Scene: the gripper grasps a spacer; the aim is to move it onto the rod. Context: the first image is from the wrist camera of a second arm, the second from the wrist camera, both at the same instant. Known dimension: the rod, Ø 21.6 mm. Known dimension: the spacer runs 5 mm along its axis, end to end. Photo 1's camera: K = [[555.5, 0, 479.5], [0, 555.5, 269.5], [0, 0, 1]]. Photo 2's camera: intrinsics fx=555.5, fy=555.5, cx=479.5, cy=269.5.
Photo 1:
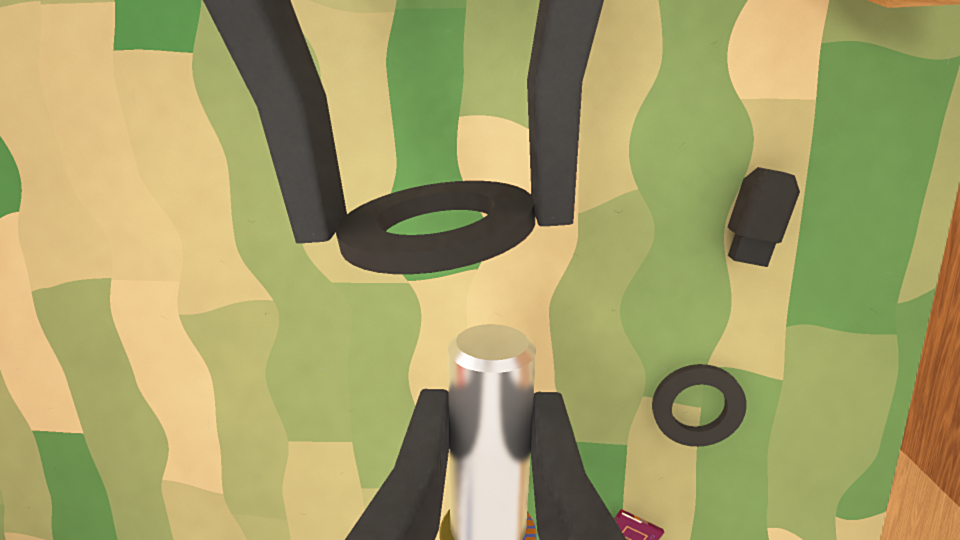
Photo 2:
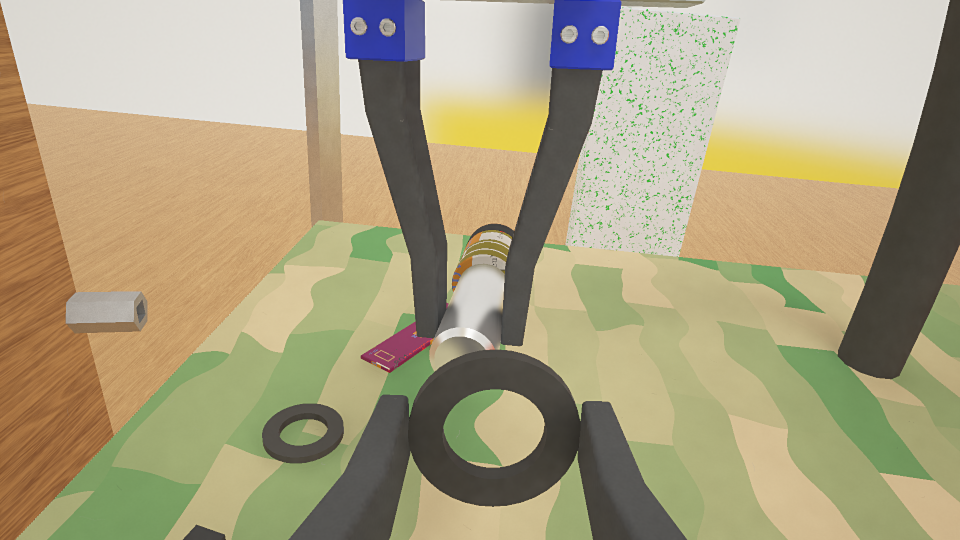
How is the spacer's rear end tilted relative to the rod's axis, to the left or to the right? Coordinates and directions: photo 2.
right
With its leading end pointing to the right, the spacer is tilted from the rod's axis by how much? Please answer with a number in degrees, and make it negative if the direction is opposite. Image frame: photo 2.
-7.1
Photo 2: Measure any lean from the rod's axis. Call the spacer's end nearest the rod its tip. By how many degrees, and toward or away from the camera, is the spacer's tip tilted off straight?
4.6 degrees, away from the camera.
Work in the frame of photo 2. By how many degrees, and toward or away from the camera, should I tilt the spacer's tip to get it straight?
4.6 degrees, toward the camera.
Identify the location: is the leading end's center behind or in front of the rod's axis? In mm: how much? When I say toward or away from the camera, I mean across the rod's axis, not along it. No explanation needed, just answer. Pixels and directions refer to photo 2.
behind, 0.2 mm
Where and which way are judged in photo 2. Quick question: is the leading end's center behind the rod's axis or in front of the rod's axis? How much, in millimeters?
behind, 0.2 mm
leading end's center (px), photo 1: [438, 230]
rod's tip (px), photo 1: [492, 341]
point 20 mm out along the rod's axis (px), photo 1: [493, 265]
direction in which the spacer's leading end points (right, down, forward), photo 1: [0.13, 0.89, 0.43]
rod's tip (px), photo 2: [461, 361]
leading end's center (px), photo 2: [493, 425]
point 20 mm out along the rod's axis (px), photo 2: [451, 397]
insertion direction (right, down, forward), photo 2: [0.12, -0.35, 0.93]
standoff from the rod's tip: 27.3 mm
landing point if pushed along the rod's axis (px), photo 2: [502, 371]
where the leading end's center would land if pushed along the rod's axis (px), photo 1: [440, 335]
